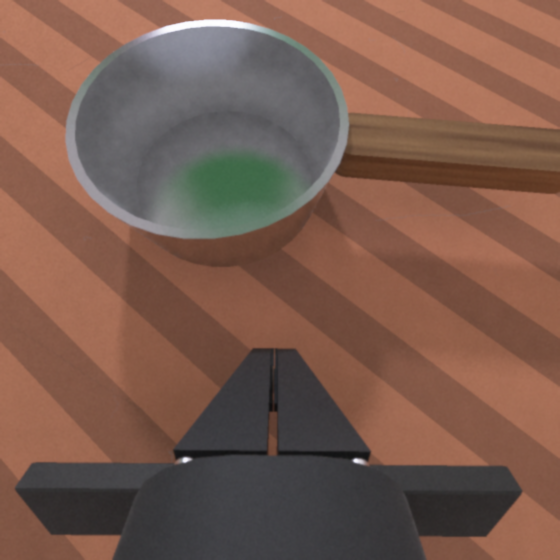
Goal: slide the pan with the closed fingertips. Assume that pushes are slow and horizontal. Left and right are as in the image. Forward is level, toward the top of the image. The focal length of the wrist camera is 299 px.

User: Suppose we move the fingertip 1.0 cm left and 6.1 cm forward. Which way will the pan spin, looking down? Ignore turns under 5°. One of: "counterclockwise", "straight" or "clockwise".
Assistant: straight
